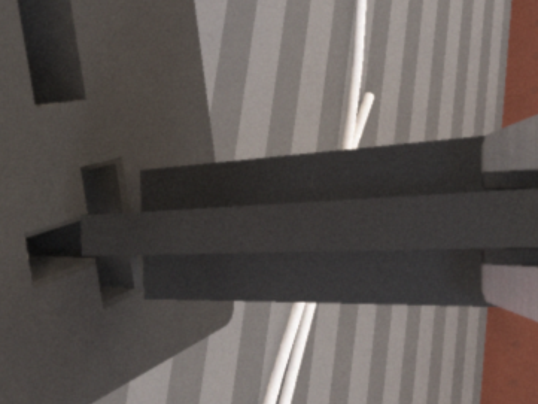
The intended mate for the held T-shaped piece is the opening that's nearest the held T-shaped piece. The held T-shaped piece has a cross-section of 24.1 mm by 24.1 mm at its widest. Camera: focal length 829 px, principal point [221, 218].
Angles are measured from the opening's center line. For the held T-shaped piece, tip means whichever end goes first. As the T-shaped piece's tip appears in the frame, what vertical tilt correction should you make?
Tip tilted up
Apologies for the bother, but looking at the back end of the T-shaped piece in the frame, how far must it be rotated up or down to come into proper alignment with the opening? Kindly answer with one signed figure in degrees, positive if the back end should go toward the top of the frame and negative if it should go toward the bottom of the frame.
-2.3°
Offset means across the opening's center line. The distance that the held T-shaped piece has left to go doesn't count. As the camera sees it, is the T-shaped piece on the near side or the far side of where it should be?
the far side
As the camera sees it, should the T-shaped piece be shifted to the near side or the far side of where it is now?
the near side
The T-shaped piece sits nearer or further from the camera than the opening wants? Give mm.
Further, 5.5 mm.
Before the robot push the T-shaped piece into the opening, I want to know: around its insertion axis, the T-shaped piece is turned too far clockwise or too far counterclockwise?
Too far clockwise
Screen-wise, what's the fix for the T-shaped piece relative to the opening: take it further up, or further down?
Take it further down on the screen.
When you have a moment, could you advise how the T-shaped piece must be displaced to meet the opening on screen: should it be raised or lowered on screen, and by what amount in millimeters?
Lowered, 1.5 mm
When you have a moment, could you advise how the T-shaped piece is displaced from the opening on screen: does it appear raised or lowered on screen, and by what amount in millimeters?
Raised, 1.5 mm
